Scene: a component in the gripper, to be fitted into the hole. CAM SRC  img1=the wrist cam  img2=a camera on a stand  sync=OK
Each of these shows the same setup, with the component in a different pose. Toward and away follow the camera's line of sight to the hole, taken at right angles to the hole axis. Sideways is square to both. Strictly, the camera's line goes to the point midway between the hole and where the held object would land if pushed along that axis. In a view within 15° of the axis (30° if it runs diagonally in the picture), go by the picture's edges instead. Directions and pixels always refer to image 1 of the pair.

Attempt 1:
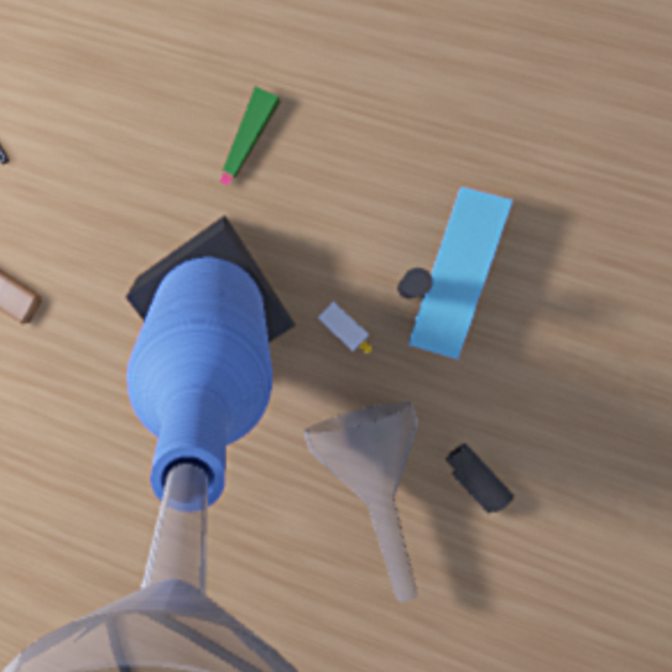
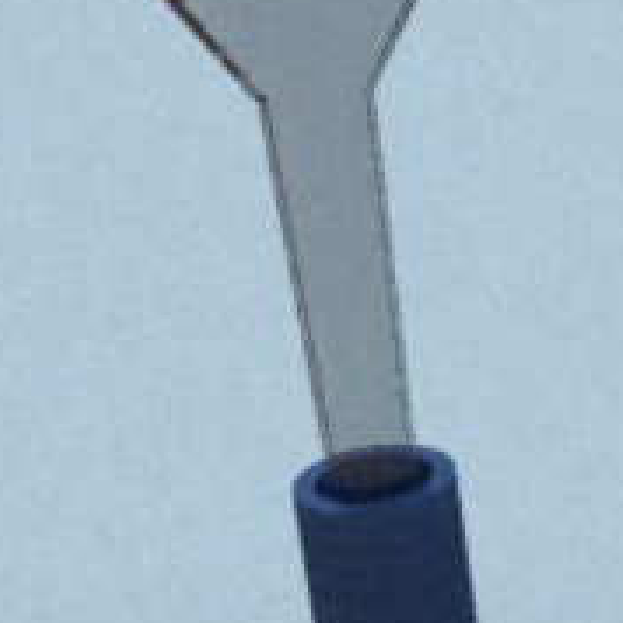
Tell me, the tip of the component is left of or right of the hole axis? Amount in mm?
0.0 mm

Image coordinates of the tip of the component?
[187, 482]

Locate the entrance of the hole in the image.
[187, 480]

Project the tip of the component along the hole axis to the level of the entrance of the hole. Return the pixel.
[187, 480]

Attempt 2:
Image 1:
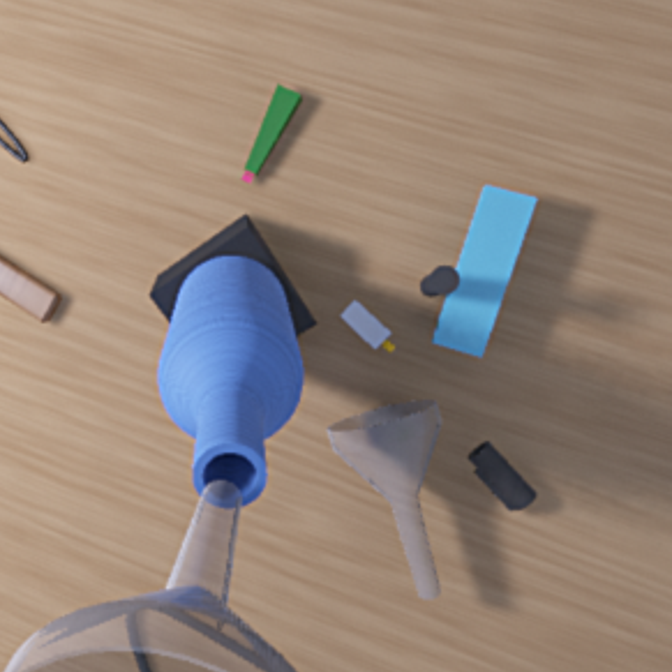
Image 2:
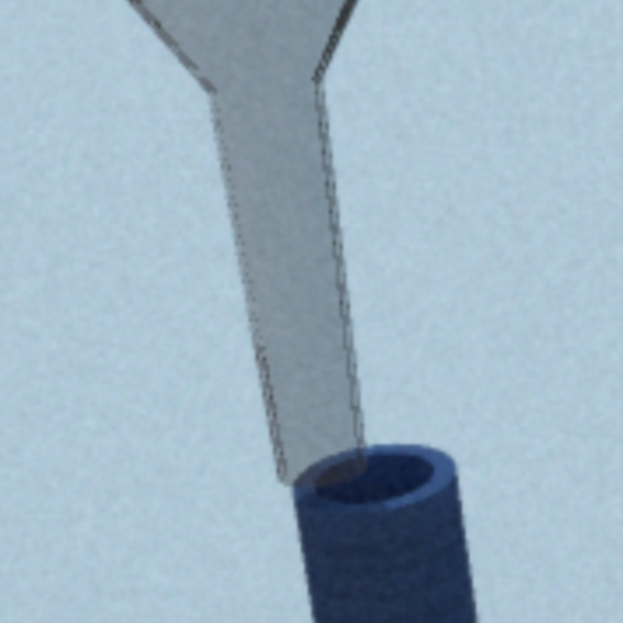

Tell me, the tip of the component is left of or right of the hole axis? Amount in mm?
Left, 2.0 mm

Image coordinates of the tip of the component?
[222, 498]

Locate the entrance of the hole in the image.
[229, 476]

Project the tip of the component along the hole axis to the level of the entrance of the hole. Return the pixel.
[222, 494]

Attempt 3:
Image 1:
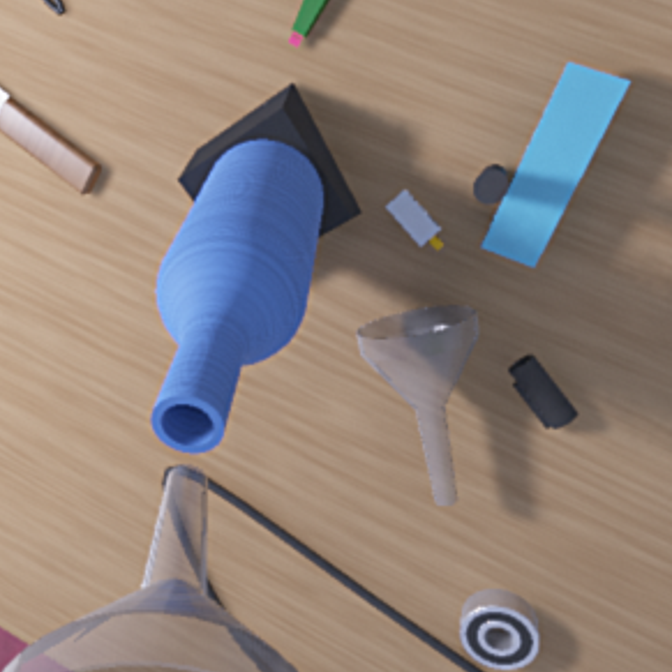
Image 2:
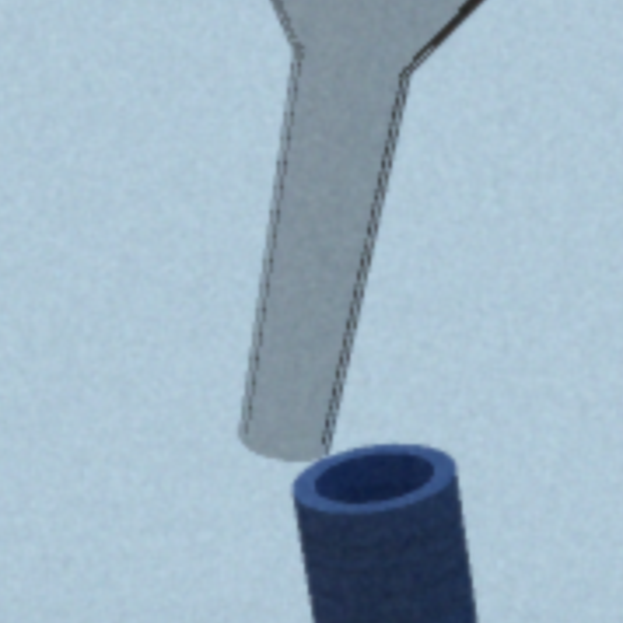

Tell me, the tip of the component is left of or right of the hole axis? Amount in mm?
Right, 4.8 mm

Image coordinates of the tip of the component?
[187, 482]

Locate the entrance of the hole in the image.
[187, 425]

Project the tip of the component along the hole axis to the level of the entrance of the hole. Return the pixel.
[195, 458]

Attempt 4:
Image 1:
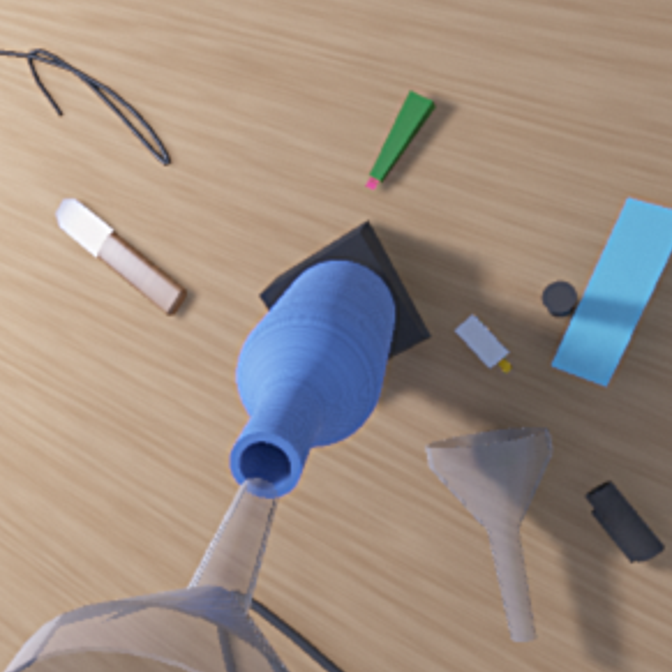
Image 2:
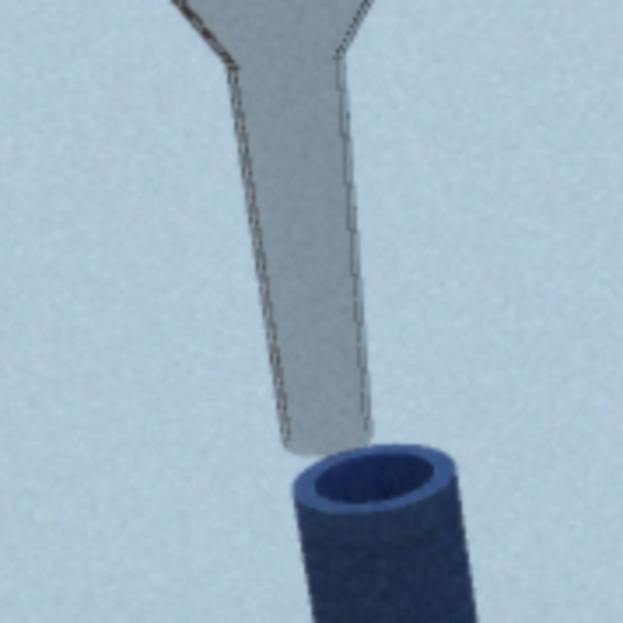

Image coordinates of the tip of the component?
[258, 496]

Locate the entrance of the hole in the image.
[264, 465]

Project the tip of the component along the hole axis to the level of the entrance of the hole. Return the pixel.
[264, 483]

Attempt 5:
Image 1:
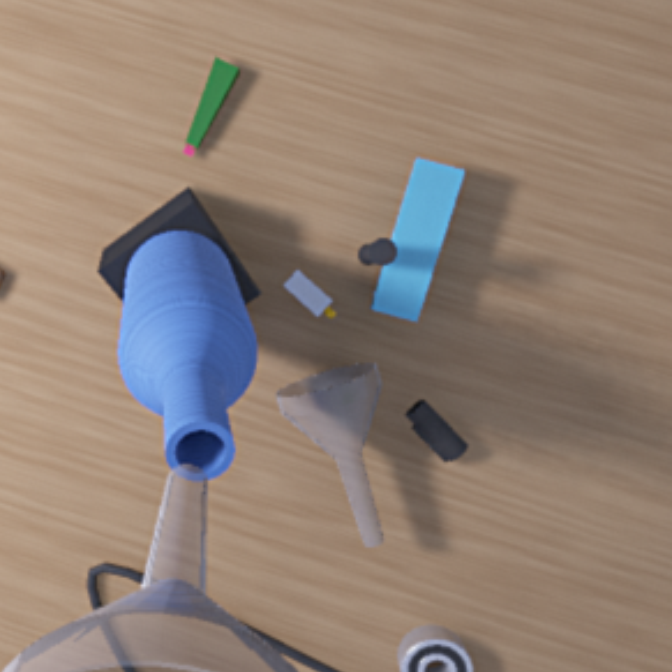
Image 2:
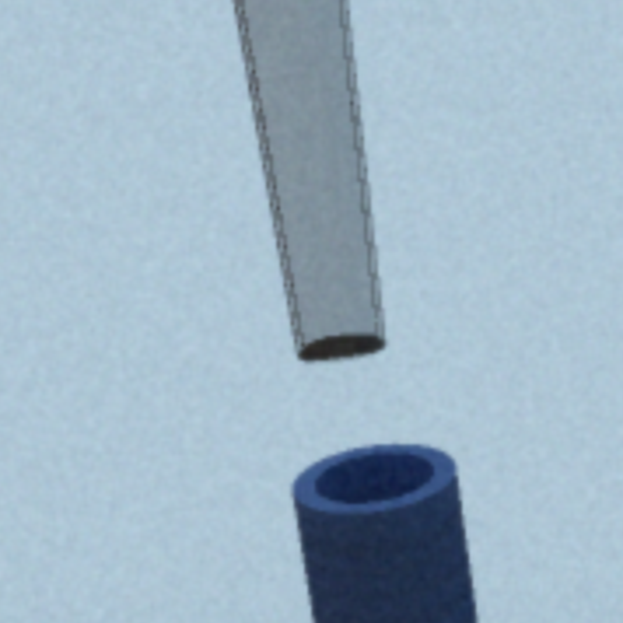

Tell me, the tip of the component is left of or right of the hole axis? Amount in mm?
Left, 4.4 mm

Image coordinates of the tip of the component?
[187, 482]

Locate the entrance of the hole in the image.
[200, 452]

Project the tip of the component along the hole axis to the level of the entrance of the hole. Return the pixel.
[185, 451]

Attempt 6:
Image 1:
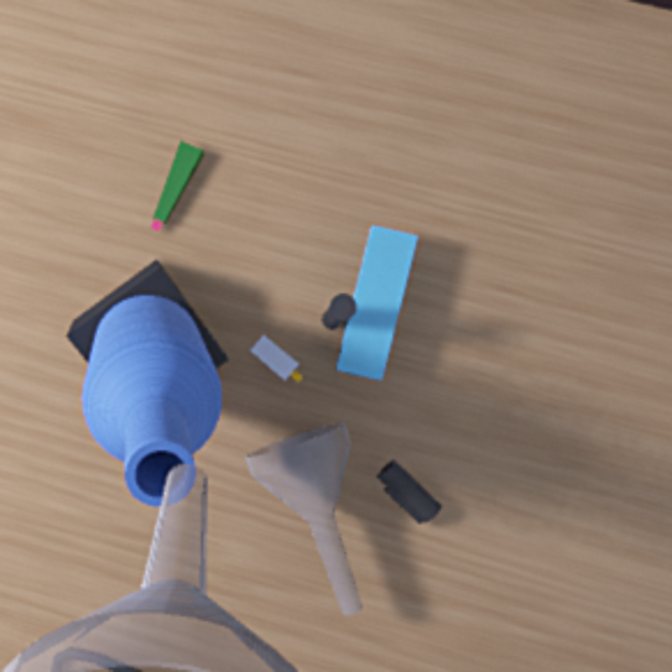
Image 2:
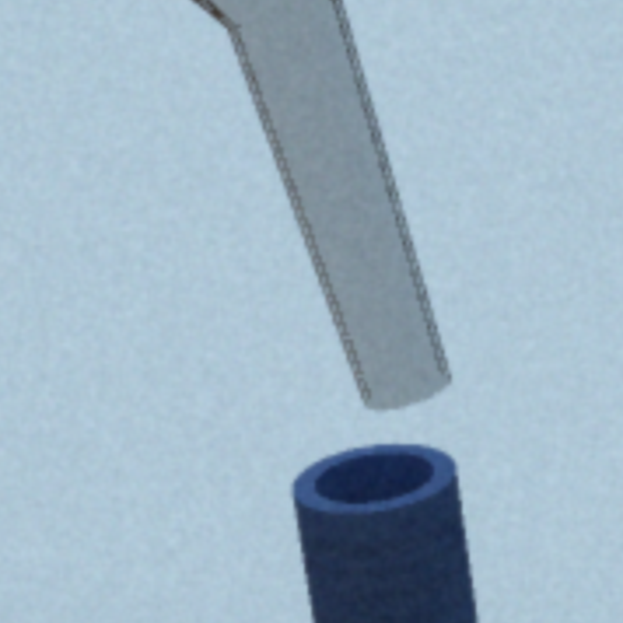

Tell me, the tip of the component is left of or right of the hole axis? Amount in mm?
Right, 7.1 mm

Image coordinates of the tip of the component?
[187, 482]

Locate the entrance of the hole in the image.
[160, 474]

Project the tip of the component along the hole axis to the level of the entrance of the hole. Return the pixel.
[184, 463]
